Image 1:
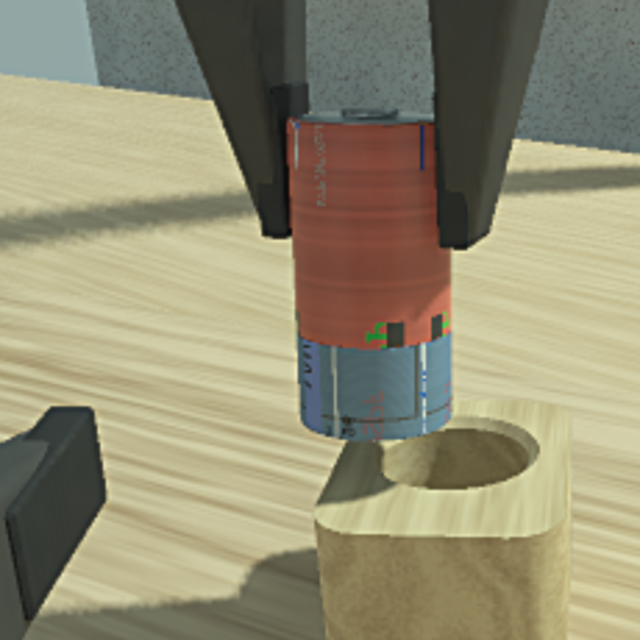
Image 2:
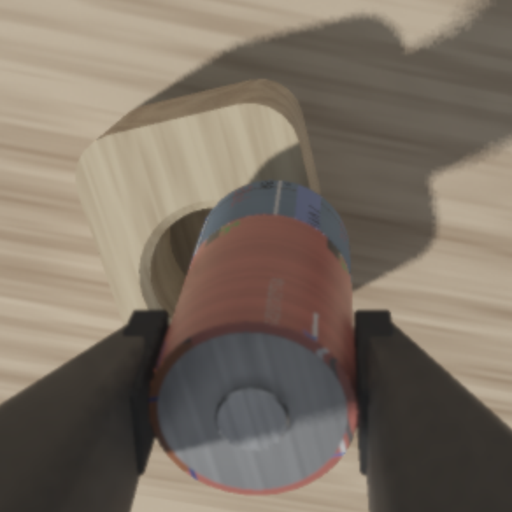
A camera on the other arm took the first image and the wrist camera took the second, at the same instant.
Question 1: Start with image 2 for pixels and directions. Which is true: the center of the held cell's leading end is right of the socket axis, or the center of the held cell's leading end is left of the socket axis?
right

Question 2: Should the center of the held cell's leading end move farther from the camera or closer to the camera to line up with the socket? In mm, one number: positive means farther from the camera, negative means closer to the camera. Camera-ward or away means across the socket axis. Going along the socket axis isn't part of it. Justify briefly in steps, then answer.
Image 2: tip at (274, 250), socket at (220, 279)
Image 1: tip at (376, 417), socket at (454, 450)
Let g be the gap along the axis, d the offset away from image 2's camera, and s the offset to the right in image 2
s ≈ 8.4 mm
In image 2 it looks -7.5 mm out along the axis: 0.36 g + 0.93 d - 0.07 s = -7.5
In image 1 it looks 6.3 mm out along the axis: 0.9 g + 0.35 d + 0.25 s = 6.3
Solving: g = 8.9 mm, d = -10.9 mm
=> +10.9

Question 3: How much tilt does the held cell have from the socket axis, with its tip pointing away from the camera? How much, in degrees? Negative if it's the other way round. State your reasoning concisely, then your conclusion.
If it were straight, the held cell would be seen about 19° from end-on
It's seen about 24° from end-on
Its rear end leans 24 - 19 = 5° farther from the camera, so its tip points closer to the camera
=> -5
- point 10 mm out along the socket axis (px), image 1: (452, 399)
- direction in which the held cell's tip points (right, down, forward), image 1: [-0.01, 0.95, 0.33]
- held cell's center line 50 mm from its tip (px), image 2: (252, 415)
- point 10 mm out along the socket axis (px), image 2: (214, 299)
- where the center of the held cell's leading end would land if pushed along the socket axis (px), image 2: (277, 234)
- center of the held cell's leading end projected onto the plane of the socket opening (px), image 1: (379, 464)
